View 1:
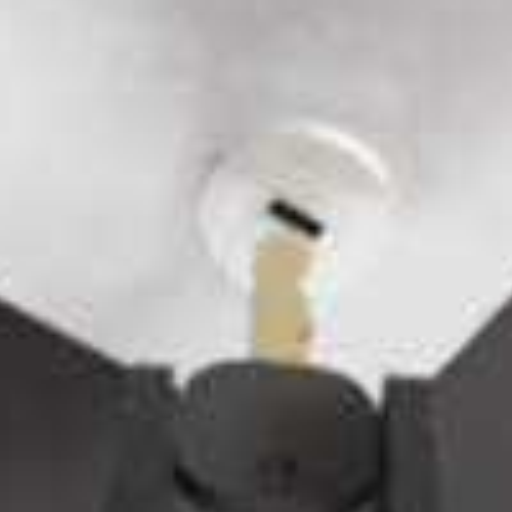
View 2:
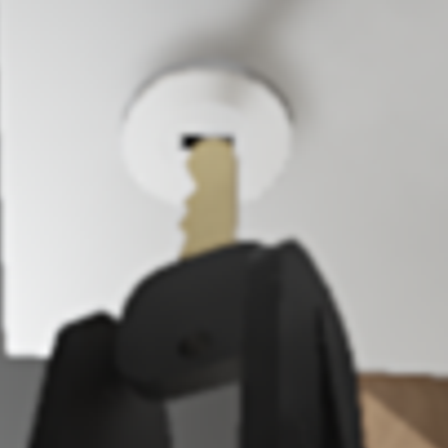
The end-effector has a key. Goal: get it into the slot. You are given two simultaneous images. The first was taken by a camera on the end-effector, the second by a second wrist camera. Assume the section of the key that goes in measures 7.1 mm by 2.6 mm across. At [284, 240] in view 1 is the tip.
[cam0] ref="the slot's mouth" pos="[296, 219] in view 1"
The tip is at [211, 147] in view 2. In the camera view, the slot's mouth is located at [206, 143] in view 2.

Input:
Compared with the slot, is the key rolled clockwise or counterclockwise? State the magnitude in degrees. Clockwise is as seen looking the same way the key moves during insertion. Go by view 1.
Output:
counterclockwise, 28°

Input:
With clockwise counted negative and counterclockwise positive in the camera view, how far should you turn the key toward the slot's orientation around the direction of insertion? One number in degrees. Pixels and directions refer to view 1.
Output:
-28°

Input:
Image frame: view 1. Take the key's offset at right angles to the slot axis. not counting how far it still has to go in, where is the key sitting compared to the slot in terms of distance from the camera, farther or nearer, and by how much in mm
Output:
farther, 1.1 mm

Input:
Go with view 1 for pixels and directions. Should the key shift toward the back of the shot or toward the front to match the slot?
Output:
Toward the front

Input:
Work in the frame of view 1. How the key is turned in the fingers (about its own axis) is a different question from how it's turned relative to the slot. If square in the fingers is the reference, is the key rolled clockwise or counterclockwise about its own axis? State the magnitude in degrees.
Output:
clockwise, 4°

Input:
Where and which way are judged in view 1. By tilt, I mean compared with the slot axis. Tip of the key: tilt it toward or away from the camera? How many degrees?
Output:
Away, 3°
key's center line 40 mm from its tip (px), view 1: [274, 484]
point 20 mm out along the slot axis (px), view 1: [289, 320]
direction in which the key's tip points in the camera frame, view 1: [0.04, -0.69, 0.72]
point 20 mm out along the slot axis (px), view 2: [208, 241]
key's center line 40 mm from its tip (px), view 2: [201, 358]
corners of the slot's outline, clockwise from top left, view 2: [179, 132], [235, 136], [233, 153], [178, 150]
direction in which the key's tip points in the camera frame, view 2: [0.04, -0.69, 0.72]
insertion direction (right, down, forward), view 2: [0.00, -0.71, 0.70]
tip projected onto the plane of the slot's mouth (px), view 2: [210, 134]
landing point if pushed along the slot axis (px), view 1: [285, 226]
